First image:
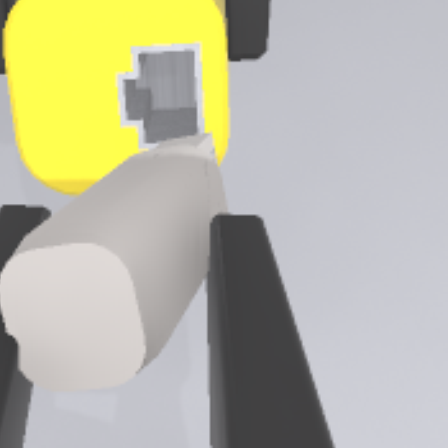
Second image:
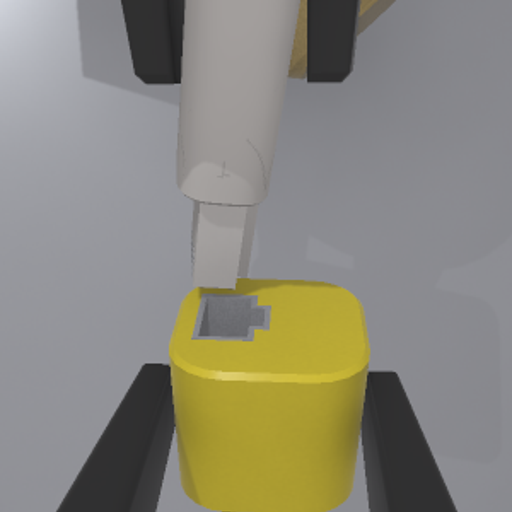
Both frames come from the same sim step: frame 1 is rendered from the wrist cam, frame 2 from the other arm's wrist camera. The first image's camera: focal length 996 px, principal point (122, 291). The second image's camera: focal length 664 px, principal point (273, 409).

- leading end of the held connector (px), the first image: (196, 178)
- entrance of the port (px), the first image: (168, 97)
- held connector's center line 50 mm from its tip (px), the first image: (90, 297)
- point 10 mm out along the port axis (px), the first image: (164, 121)
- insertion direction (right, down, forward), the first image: [0.10, -0.46, 0.88]
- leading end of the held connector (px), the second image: (212, 266)
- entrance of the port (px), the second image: (226, 316)
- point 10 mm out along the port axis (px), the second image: (224, 254)
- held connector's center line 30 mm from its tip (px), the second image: (233, 74)
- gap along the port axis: 3 mm
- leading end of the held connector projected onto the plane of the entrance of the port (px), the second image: (212, 284)
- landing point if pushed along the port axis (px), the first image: (196, 170)

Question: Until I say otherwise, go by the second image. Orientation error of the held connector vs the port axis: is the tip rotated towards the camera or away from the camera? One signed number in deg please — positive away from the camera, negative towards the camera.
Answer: 10.5

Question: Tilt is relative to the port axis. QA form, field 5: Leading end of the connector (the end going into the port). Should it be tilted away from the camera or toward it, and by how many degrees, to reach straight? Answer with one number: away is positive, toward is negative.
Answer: -10.5°

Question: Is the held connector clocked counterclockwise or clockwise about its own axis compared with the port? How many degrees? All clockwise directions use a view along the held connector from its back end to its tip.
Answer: counterclockwise, 9.2°

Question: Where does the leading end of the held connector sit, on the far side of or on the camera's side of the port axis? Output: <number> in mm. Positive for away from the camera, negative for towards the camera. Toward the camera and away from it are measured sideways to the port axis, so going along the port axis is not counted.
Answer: 11

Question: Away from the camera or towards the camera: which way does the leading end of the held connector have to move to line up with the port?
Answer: towards

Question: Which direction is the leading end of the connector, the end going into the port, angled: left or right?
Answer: left

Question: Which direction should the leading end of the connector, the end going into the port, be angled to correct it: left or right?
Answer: right

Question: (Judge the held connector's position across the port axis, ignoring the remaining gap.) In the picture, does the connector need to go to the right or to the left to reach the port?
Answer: It needs to go to the right.

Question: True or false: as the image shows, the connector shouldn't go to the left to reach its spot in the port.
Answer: True

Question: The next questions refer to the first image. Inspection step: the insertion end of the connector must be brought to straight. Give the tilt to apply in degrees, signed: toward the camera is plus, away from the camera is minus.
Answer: 8.0°

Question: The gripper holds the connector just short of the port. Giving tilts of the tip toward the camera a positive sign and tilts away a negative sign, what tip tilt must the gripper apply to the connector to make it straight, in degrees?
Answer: +8.0°
